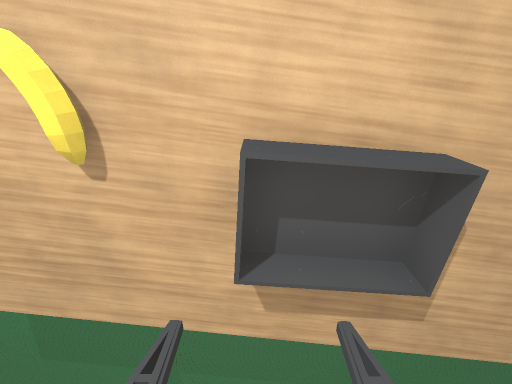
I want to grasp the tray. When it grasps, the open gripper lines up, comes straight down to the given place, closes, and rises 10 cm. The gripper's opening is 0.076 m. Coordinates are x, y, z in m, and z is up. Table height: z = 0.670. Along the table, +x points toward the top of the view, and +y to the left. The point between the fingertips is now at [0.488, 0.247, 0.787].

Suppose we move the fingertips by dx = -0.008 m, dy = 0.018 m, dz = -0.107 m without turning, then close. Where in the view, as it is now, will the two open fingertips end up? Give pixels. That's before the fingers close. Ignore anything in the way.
[197, 225] and [281, 225]

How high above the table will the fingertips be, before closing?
0.010 m

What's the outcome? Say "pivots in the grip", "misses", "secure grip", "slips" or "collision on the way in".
secure grip
